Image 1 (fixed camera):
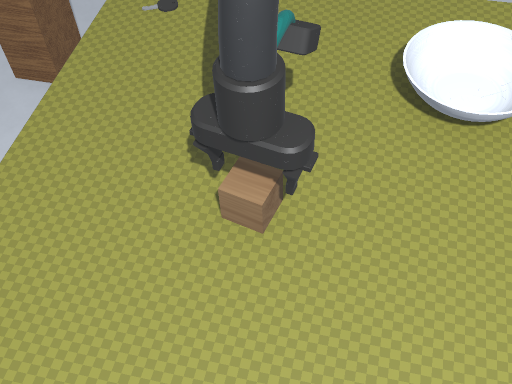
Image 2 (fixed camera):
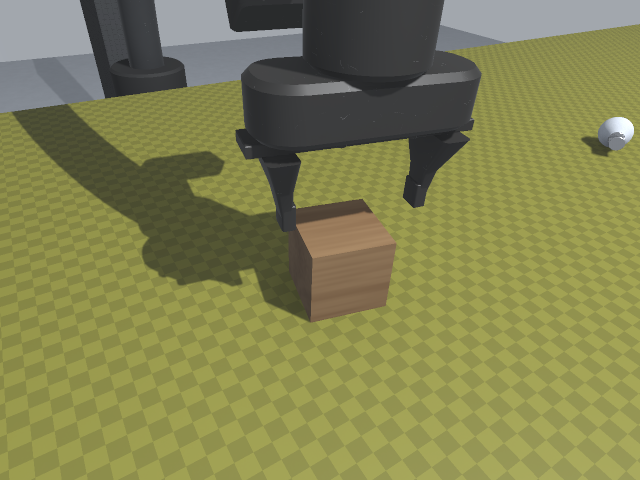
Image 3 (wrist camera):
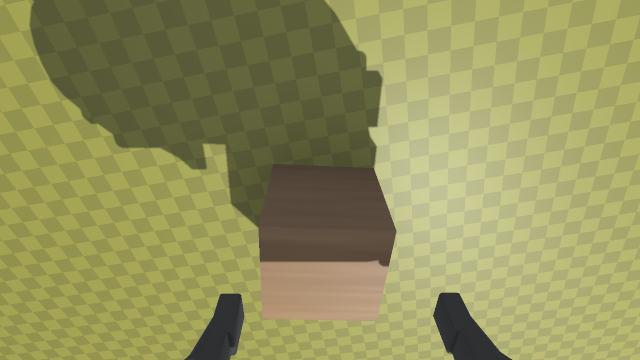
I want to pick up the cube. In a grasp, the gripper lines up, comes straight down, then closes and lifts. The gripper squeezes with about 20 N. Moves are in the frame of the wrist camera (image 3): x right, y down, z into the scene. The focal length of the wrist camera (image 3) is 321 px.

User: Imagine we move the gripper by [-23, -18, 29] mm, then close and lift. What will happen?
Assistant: A finger hits the cube on the way in.

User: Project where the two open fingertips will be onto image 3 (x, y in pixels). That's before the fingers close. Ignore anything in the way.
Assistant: [205, 237] and [359, 238]

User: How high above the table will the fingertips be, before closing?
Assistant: 20 mm

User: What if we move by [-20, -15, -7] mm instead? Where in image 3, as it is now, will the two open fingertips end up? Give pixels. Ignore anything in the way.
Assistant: [173, 267] and [380, 267]

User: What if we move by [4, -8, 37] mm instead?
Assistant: [270, 255] and [414, 255]

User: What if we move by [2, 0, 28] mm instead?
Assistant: [264, 279] and [417, 279]

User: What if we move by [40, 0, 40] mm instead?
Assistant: [348, 271] and [488, 271]

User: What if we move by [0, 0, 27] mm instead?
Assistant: [258, 279] and [412, 279]
